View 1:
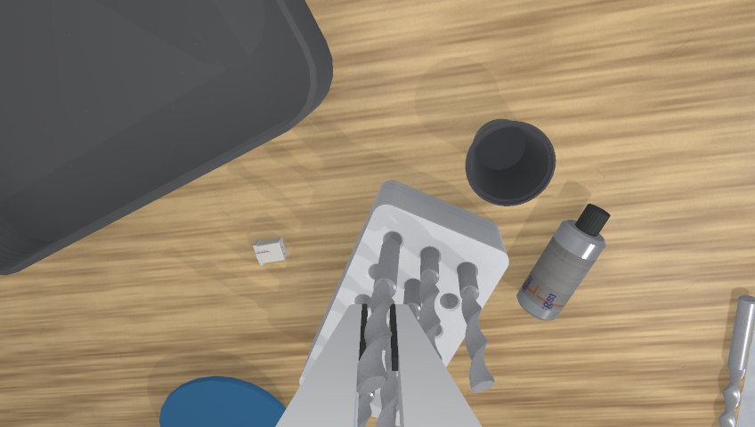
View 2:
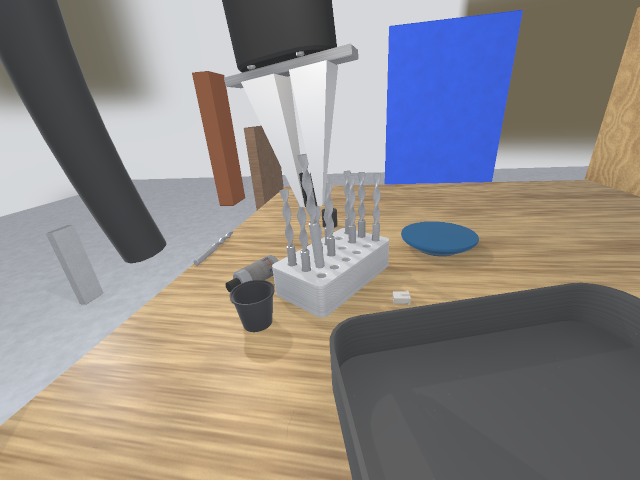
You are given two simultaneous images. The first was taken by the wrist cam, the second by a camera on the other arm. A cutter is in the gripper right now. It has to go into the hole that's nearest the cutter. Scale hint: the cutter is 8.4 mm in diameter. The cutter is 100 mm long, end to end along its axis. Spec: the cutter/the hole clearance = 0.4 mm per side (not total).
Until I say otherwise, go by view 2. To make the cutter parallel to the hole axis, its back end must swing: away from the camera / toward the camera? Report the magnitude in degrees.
7° away
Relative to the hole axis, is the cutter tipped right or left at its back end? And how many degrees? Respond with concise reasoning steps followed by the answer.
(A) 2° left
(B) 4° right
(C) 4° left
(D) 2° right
Leading end at [320, 266]
50 mm back along its center line: [312, 216]
If it were straight, that would be at [316, 213]
The difference has a component of 4.2 px left
At about 1.21 px/mm, that's 4.2 / 1.21 = 3.5 mm
Its back end leans asin(3.5 / 50) = 4° that way, so its leading end points right
Answer: C
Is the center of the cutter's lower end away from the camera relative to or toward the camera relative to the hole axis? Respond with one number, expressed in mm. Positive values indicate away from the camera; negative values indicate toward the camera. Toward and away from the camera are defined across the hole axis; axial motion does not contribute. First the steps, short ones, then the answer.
View 2: leading end at [320, 266], hole at [321, 274]
View 1: leading end at [390, 247], hole at [392, 241]
Let g be the gap along the axis, d the offset away from view 2's camera, and s the offset to the right in view 2
s ≈ -0.7 mm
In view 2 it looks 7.7 mm out along the axis: 0.86 g + 0.51 d = 7.7
In view 1 it looks 2.8 mm out along the axis: 0.45 g + 0.79 d + 0.42 s = 2.8
Solving: g = 10.0 mm, d = -1.8 mm
Answer: -1.8
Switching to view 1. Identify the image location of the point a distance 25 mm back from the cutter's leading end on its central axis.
[387, 268]
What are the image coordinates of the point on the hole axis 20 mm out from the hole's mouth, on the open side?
[388, 261]
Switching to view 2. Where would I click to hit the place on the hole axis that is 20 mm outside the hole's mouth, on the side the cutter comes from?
[320, 255]
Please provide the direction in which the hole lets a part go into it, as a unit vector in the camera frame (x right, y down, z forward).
[0.06, 0.91, 0.40]
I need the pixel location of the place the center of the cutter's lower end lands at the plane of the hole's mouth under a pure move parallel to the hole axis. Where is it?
[320, 275]
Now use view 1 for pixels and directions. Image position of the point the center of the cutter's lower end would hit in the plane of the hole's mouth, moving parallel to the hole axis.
[392, 237]
